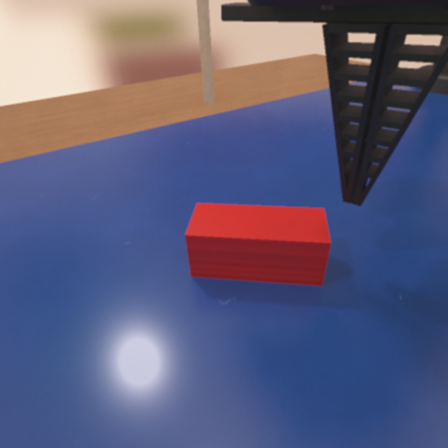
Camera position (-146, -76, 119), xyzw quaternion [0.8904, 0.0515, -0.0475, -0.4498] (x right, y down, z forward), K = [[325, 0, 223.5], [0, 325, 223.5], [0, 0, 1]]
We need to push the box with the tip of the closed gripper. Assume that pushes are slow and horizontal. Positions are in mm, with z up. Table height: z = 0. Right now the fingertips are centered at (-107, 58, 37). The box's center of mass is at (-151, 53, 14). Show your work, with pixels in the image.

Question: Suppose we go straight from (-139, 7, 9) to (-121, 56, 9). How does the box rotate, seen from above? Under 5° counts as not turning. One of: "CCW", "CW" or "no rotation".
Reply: Center of mass: (256, 242)
Path: (279, 326) to (314, 249)
Looking along the push, its line passes 27 mm right of the center of mass.
Pushing on the right turns it counterclockwise.
Answer: CCW
